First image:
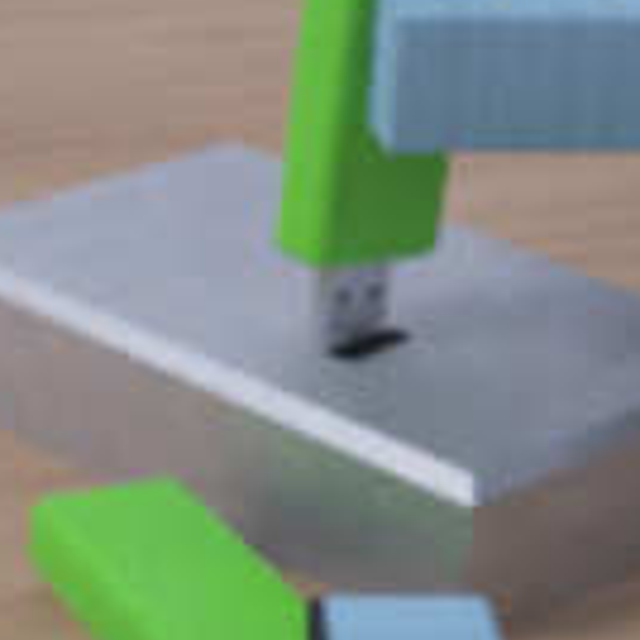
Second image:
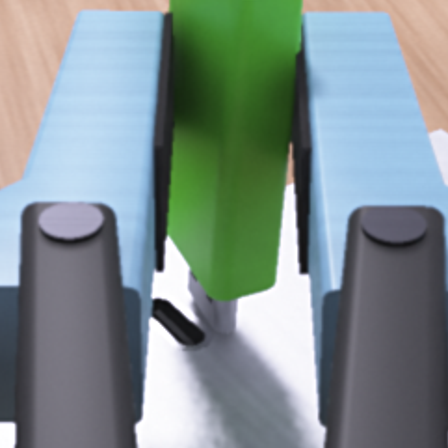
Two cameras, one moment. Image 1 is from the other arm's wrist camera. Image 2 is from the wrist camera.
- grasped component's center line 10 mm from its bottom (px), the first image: [359, 219]
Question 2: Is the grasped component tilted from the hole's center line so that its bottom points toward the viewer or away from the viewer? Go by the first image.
toward
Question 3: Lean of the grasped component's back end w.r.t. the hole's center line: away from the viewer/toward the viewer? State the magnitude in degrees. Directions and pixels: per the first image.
away, 4.3°
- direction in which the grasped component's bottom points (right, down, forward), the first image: [-0.08, 0.92, 0.39]
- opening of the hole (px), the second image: [173, 321]
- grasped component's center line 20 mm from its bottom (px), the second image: [223, 143]
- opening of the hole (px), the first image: [371, 345]
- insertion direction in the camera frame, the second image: [0.01, 0.90, 0.44]
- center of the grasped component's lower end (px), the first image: [346, 324]
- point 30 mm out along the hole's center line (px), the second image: [170, 54]
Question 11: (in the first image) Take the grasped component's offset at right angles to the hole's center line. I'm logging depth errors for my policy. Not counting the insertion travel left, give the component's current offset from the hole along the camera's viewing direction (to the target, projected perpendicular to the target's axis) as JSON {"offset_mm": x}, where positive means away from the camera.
{"offset_mm": 3.2}
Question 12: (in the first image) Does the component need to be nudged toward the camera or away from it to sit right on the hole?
Toward it
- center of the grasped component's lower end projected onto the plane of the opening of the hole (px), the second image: [211, 312]
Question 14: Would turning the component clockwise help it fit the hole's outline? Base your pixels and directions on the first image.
No.
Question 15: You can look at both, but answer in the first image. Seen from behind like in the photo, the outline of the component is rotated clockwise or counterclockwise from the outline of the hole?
clockwise
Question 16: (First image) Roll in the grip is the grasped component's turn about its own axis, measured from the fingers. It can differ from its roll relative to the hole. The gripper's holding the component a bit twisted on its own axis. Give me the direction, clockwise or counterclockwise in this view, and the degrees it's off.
Counterclockwise, 25.9°
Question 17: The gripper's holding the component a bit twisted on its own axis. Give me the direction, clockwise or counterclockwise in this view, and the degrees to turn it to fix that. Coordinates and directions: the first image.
Clockwise, 25.9°
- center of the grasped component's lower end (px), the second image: [211, 308]
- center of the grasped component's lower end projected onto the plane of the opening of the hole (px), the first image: [345, 329]
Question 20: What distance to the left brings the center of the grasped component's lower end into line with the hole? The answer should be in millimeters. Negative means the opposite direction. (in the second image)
3.8
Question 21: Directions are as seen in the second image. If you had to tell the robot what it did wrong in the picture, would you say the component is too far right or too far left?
I'd say it's too far right.
